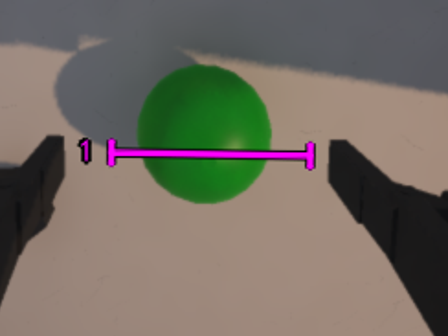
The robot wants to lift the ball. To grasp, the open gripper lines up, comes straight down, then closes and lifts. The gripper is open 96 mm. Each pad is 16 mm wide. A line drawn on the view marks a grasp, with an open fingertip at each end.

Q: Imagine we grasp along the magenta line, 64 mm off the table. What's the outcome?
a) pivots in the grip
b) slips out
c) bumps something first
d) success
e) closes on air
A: b
